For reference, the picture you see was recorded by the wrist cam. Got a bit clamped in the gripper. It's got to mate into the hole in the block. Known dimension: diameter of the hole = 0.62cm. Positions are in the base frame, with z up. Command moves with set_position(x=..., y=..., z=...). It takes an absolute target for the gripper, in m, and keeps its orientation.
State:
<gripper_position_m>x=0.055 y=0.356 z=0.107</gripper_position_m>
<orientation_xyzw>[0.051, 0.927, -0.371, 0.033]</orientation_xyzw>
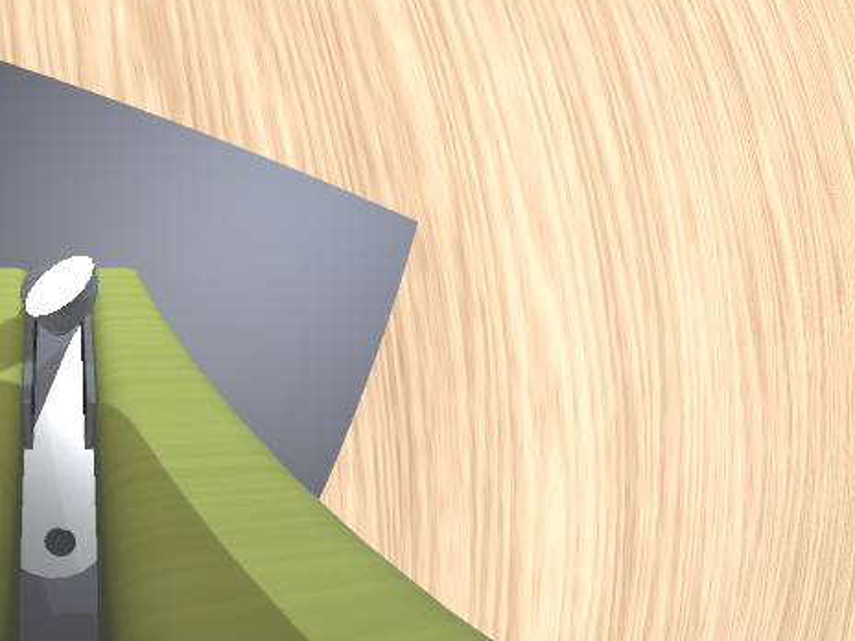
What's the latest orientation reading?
[0.051, 0.927, -0.371, 0.033]
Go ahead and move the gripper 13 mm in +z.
set_position(x=0.055, y=0.356, z=0.120)
